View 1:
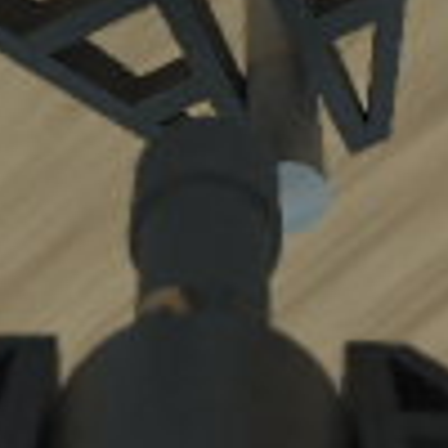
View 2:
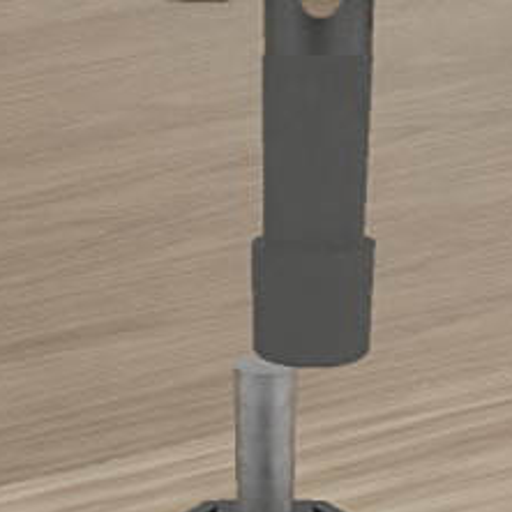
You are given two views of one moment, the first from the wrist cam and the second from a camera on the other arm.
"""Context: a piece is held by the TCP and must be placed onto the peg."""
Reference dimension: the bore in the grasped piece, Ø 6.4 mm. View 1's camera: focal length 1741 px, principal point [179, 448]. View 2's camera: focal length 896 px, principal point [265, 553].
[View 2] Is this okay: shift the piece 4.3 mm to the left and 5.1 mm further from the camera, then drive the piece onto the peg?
Yes. It's already straight, so go ahead.
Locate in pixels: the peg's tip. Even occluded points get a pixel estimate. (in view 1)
[287, 199]
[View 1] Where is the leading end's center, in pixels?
[206, 181]
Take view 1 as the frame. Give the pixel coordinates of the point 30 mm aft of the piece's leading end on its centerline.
[200, 406]
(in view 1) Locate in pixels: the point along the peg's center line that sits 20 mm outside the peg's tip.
[296, 338]
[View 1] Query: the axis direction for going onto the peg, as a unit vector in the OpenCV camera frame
[0.02, -0.57, 0.82]
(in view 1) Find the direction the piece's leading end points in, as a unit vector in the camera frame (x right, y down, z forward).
[0.03, -0.56, 0.83]
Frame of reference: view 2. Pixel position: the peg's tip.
[265, 364]
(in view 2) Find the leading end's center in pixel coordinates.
[310, 350]
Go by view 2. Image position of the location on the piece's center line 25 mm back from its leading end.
[318, 29]
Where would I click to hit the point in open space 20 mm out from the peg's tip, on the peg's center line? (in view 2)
[265, 137]
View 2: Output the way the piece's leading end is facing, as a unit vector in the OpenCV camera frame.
[0.00, 0.87, 0.50]
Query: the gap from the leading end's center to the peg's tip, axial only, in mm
2.9 mm
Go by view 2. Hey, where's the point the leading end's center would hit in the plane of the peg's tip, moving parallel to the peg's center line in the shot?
[310, 381]
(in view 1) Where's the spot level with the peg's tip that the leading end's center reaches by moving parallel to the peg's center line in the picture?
[206, 164]
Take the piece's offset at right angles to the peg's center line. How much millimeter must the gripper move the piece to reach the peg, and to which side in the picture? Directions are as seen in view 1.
5.9 mm to the right
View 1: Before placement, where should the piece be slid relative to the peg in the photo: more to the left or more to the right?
It should be slid more to the right.
